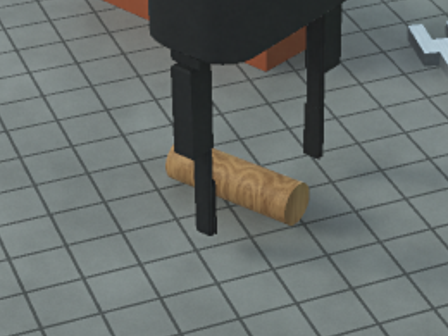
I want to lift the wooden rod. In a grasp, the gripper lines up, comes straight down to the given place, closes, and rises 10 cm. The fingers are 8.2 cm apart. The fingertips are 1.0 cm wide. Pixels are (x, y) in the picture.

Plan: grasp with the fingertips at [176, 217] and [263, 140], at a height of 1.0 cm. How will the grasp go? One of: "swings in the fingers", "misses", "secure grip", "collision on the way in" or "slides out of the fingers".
secure grip
